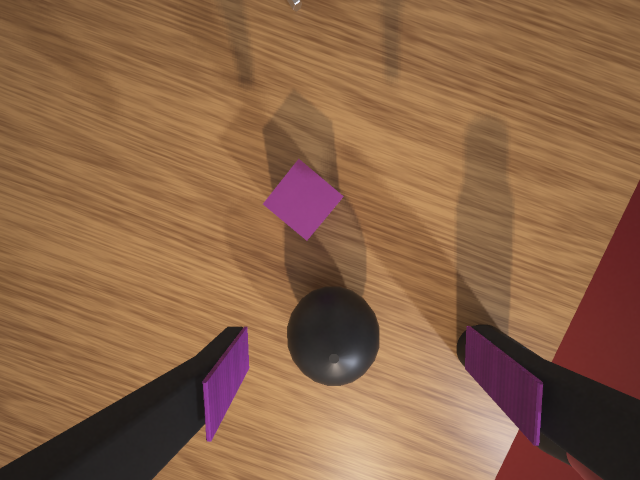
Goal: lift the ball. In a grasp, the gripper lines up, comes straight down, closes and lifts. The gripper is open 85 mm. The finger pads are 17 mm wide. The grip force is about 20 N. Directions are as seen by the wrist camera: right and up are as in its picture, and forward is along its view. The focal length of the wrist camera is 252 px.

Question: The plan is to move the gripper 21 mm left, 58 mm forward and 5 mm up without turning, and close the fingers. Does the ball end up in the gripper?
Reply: No
